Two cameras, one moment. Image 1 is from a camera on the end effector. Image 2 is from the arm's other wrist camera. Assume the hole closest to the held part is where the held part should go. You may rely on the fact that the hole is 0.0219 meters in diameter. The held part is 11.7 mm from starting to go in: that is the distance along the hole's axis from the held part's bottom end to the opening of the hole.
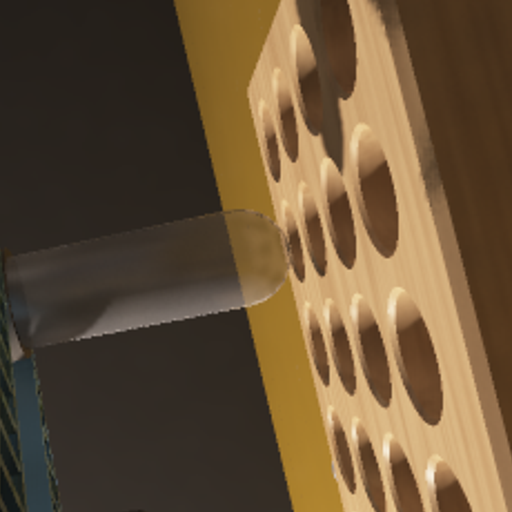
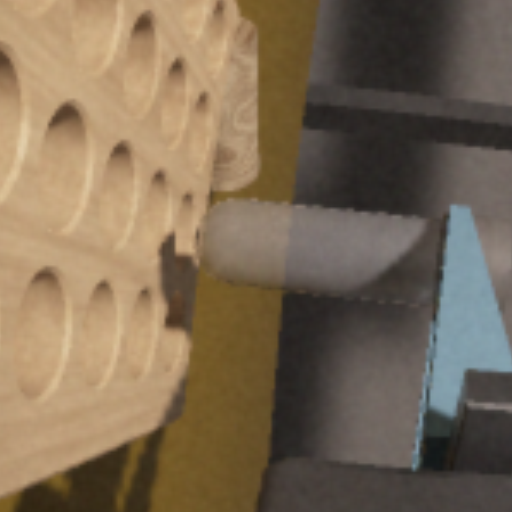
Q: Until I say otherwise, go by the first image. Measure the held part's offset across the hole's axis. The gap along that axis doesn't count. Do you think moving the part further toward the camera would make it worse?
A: Yes
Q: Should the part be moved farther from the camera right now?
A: Yes
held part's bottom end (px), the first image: (288, 247)
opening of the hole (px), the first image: (337, 213)
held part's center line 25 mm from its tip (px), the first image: (166, 272)
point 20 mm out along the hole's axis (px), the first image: (239, 233)
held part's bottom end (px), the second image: (196, 237)
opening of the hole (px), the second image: (158, 216)
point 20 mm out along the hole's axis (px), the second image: (236, 225)
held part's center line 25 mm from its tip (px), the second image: (301, 249)
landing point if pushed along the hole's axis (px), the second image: (149, 232)
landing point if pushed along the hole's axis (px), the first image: (348, 235)
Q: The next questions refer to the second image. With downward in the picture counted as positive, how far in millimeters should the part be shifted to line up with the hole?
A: -3.9 mm
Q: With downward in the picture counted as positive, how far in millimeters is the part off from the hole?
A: +3.9 mm
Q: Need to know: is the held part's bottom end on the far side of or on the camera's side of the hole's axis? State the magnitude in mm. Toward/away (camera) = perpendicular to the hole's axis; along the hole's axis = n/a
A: 5.7 mm to the camera's side
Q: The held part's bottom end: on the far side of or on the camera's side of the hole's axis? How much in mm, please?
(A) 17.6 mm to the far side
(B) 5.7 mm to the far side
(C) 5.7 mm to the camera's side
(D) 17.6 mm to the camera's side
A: C
